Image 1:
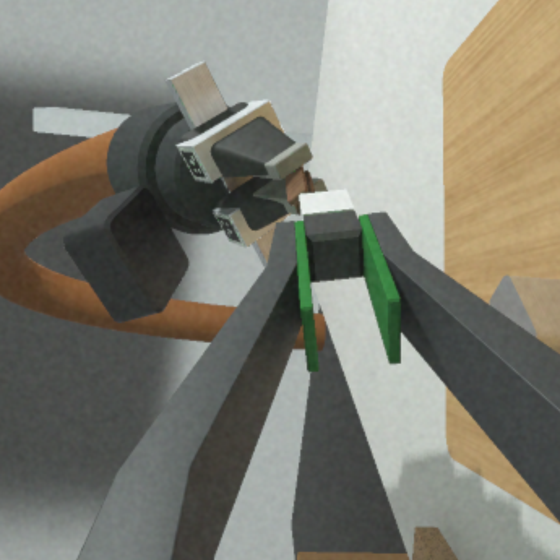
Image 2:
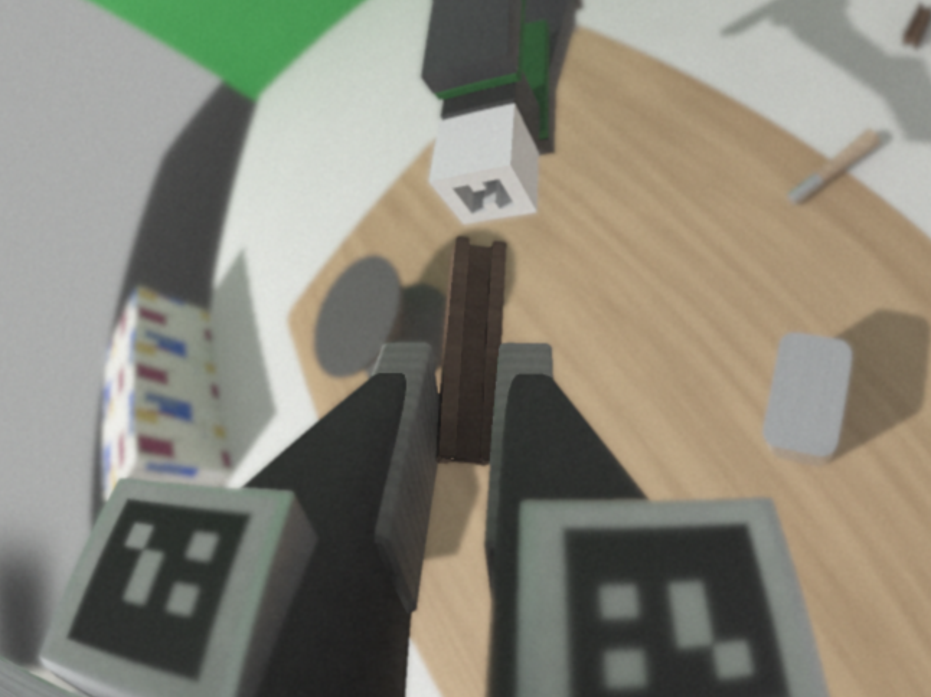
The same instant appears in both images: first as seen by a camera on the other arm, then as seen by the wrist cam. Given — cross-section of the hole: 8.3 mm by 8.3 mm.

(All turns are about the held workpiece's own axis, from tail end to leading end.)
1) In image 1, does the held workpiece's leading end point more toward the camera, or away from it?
Toward

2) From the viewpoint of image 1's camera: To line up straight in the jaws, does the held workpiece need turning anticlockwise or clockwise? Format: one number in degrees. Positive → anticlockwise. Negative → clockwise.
-14

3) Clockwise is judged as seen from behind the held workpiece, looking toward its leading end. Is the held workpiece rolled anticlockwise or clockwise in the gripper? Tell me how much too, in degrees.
Clockwise, 14°
